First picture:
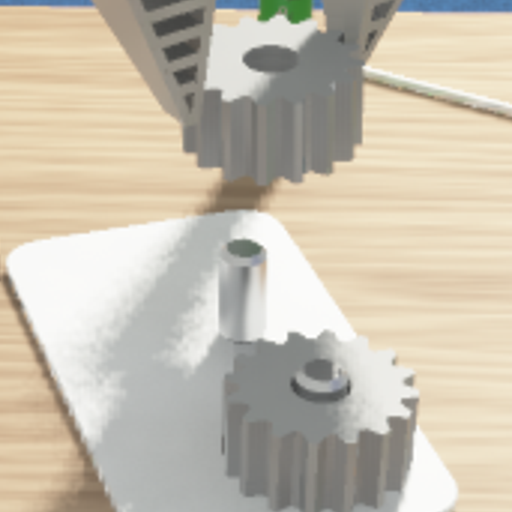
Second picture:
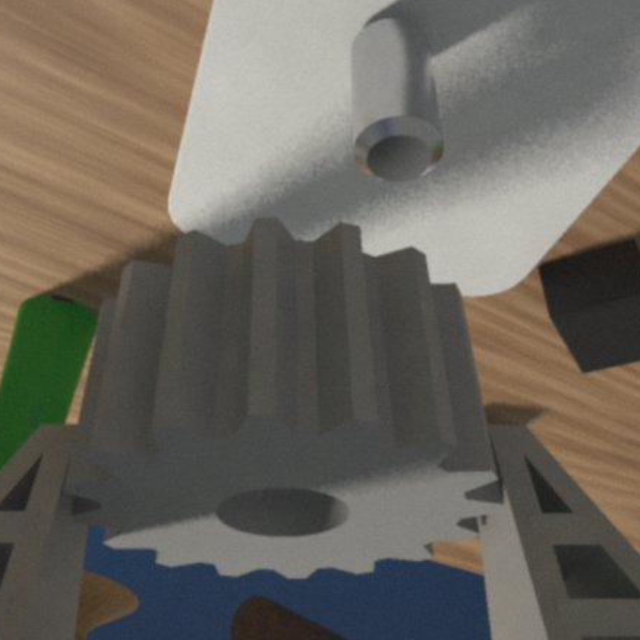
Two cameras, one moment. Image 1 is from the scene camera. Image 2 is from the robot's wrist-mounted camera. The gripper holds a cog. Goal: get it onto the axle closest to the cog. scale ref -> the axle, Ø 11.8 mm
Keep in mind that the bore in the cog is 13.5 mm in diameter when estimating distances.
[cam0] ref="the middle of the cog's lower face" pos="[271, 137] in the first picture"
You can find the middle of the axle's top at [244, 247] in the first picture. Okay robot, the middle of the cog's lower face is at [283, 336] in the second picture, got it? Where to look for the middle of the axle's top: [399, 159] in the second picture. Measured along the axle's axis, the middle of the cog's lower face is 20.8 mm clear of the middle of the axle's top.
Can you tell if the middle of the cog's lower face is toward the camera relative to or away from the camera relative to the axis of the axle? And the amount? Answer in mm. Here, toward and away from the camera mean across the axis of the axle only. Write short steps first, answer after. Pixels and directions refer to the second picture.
The second picture: leading end at [283, 336], axle at [399, 159]
The first picture: leading end at [271, 137], axle at [244, 247]
Let g be the gap along the axis, d the offset away from the second picture's camera, and s the offset to the right in the second picture
s ≈ -14.5 mm
In the second picture it looks 19.8 mm out along the axis: 0.7 g + 0.71 d + 0.08 s = 19.8
In the first picture it looks 5.7 mm across the axis (right is positive): -0.63 d - 0.78 s = 5.7
Solving: g = 20.9 mm, d = 8.9 mm
=> Away, 8.9 mm

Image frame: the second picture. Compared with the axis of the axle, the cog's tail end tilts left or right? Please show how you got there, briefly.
Leading end at [283, 336]
20 mm back along its center line: [283, 506]
If it were straight, that would be at [274, 506]
The difference has a component of 8.8 px right
At about 9.83 px/mm, that's 8.8 / 9.83 = 0.9 mm
Its tail end leans asin(0.9 / 20) = 3° that way, so its leading end points left
=> Right
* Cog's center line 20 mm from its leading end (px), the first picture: [271, 61]
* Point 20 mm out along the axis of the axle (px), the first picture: [246, 174]
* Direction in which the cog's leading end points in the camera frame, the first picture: [0.00, 0.76, 0.65]
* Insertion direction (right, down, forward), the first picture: [-0.04, 0.78, 0.63]
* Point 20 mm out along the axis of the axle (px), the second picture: [409, 285]
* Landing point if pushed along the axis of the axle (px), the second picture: [290, 207]
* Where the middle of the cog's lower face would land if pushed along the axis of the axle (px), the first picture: [268, 213]
